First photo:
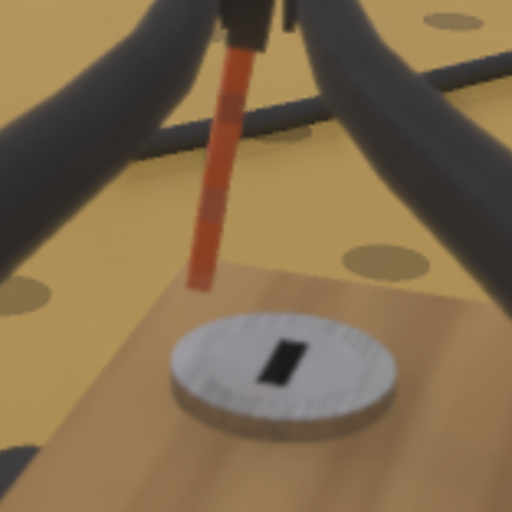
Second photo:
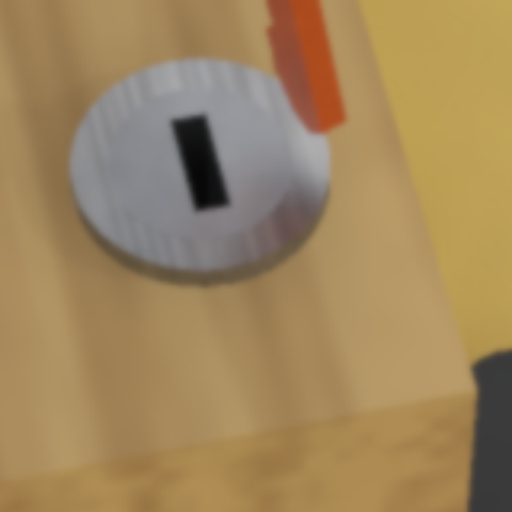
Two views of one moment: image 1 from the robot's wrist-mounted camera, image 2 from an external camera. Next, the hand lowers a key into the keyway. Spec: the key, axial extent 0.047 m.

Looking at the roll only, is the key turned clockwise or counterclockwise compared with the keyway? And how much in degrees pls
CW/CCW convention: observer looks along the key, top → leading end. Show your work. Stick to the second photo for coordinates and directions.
Across its leading end, its midline runs from [301, 122] to [326, 108]
Matched to the keyway, that would run from [299, 119] to [327, 111]
So it's rolled about 15° counterclockwise
Final answer: 15° counterclockwise
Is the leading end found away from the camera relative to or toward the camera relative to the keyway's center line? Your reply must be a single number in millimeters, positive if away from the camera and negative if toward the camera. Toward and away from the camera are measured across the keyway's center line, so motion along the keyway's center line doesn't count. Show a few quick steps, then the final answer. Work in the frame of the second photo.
The second photo: leading end at [313, 115], keyway at [200, 162]
The first photo: leading end at [198, 284], keyway at [283, 362]
Let g be the gap along the axis, d the offset away from the second photo's camera, and s the offset to the right in the second photo
s ≈ 8.7 mm
In the second photo it looks 3.4 mm out along the axis: 0.59 g + 0.8 d - 0.02 s = 3.4
In the first photo it looks 6.5 mm out along the axis: 0.89 g - 0.41 d + 0.2 s = 6.5
Solving: g = 5.5 mm, d = 0.4 mm
Final answer: 0.4
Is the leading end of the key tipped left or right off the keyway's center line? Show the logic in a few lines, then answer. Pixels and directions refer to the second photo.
Leading end at [313, 115]
10 mm back along its center line: [294, 33]
If it were straight, that would be at [314, 33]
The difference has a component of 20.5 px left
At about 13.49 px/mm, that's 20.5 / 13.49 = 1.5 mm
Its top leans asin(1.5 / 10) = 9° that way, so its leading end points right
Final answer: Right
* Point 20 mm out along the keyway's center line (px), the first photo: [292, 152]
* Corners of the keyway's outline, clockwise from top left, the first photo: [280, 338], [311, 343], [286, 388], [253, 383]
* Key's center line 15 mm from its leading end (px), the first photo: [225, 135]
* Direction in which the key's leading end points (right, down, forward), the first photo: [-0.16, 0.94, 0.29]
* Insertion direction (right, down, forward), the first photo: [-0.03, 0.98, 0.22]
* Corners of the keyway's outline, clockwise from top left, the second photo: [169, 120], [206, 113], [231, 206], [194, 212]
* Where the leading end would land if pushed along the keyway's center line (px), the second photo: [313, 159]
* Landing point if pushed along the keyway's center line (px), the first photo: [196, 340]
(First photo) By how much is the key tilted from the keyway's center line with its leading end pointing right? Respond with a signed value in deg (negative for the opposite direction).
-8
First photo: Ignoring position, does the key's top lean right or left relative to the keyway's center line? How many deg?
8° right
